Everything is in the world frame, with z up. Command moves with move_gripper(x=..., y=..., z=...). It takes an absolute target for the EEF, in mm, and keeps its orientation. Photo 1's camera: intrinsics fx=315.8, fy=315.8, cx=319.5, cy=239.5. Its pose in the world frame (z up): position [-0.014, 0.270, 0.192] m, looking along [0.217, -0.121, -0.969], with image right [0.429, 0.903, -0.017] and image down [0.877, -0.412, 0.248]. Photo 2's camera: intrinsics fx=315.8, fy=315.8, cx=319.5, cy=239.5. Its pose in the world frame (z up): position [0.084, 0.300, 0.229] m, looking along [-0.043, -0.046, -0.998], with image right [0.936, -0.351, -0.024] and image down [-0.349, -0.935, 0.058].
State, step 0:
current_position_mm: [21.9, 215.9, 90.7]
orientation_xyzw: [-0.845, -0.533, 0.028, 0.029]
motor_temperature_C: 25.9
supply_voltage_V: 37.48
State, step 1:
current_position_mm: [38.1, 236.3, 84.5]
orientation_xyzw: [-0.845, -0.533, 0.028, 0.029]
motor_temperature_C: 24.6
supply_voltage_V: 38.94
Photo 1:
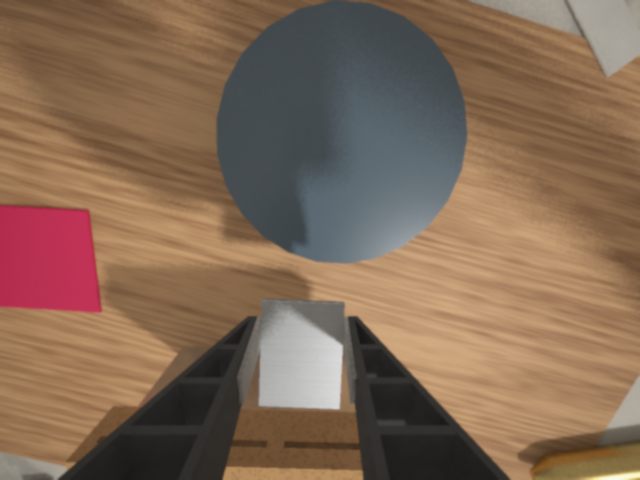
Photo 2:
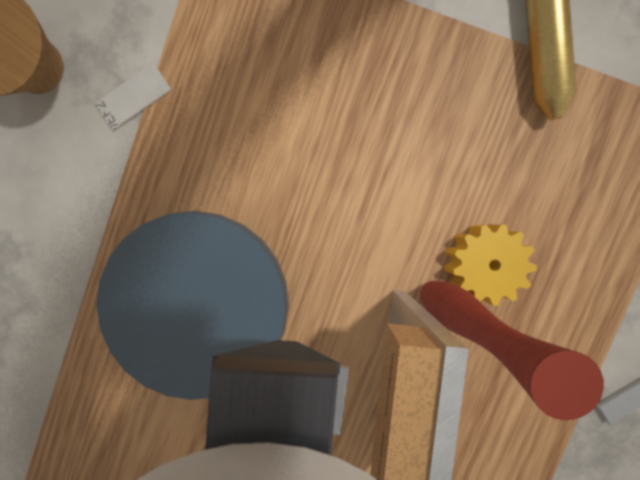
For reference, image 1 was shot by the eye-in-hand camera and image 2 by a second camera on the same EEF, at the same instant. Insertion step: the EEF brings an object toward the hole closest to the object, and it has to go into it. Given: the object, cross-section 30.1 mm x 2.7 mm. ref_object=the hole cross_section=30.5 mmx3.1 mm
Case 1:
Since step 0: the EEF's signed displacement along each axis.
[16.2, 20.4, -6.2]
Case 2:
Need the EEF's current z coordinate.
84.5
